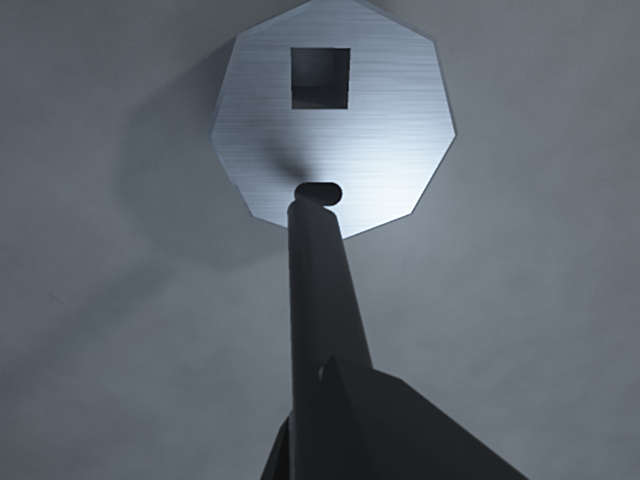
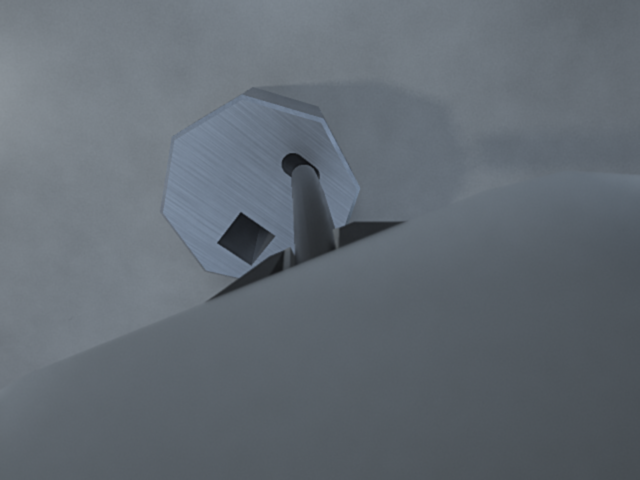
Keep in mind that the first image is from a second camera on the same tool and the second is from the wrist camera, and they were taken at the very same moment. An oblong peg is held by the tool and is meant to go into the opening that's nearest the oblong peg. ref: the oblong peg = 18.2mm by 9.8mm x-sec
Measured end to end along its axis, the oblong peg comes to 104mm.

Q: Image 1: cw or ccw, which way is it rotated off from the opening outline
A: cw
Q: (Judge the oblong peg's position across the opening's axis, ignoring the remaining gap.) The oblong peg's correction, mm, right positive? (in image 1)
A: 3 mm
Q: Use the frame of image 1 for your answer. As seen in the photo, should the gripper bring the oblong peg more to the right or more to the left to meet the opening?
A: It should bring it more to the right.
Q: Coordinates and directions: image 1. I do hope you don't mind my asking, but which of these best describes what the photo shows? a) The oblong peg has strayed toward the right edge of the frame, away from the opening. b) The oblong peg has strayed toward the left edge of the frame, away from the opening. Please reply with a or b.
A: b
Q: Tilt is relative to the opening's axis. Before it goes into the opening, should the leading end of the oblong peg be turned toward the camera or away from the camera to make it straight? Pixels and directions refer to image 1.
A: away
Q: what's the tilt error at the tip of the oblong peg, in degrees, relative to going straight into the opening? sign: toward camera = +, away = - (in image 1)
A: +2°
